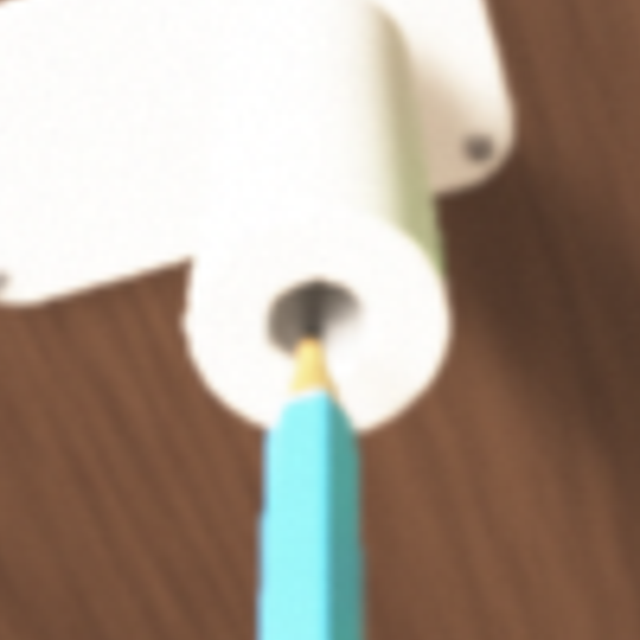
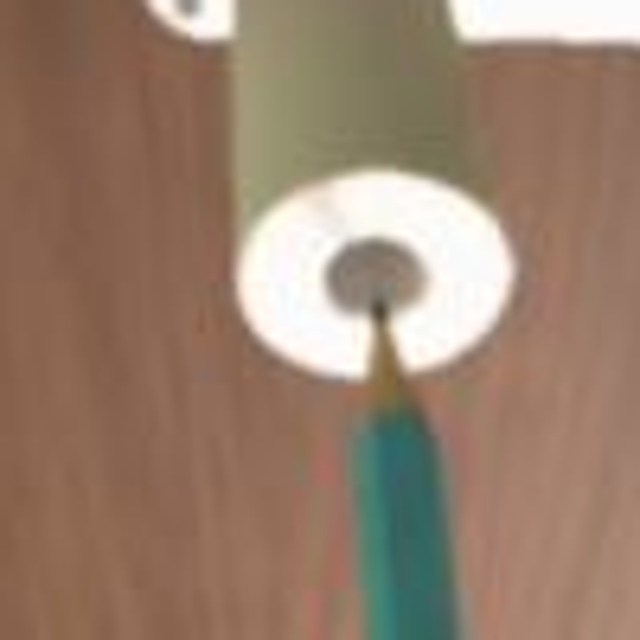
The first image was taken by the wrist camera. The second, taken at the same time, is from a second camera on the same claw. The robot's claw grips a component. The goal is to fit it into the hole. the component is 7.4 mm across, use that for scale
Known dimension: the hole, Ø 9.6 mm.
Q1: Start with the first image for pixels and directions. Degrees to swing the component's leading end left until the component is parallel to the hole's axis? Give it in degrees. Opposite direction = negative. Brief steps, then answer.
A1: Leading end at (313, 329)
30 mm back along its center line: (312, 508)
If it were straight, that would be at (312, 508)
The difference has a component of 0.0 px left
At about 12.79 px/mm, that's 0.0 / 12.79 = 0.0 mm
Its tail end leans asin(0.0 / 30) = 0° that way
Answer: 0
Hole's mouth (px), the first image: (319, 327)
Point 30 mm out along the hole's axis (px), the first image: (319, 504)
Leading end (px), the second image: (378, 299)
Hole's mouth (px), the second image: (373, 279)
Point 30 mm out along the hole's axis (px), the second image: (399, 526)
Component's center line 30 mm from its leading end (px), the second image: (404, 550)
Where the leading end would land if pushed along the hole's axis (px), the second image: (376, 287)
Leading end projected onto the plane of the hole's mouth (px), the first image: (313, 320)
